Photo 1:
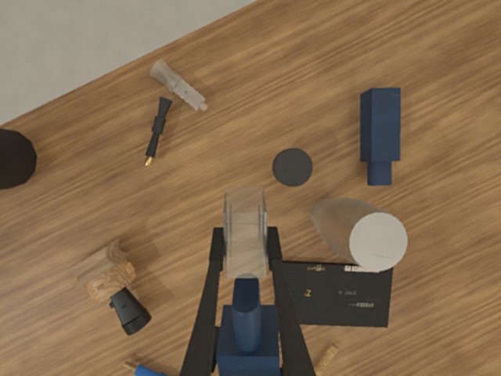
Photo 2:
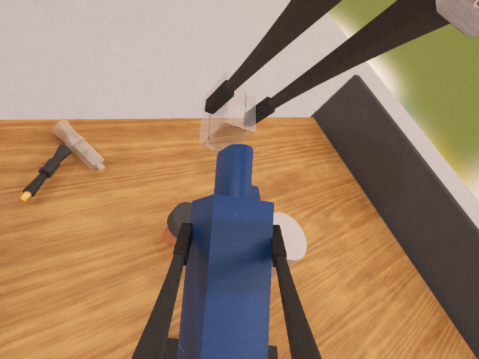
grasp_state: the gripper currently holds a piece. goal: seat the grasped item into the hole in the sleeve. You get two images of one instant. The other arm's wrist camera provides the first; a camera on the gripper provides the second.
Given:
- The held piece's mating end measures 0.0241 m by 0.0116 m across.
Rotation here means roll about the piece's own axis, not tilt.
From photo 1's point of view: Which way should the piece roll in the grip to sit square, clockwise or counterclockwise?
Clockwise
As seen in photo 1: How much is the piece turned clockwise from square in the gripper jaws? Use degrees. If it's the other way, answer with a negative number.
-25
